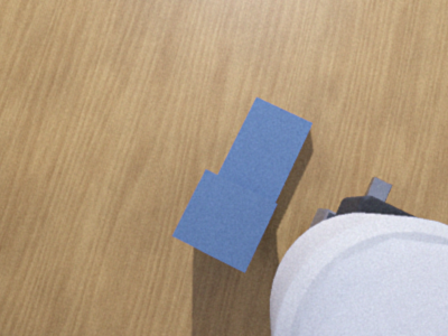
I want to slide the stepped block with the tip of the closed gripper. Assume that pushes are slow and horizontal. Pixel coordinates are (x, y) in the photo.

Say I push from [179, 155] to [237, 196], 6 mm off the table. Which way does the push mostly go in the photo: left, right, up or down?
right

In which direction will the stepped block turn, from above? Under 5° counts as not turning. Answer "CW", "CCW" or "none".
none
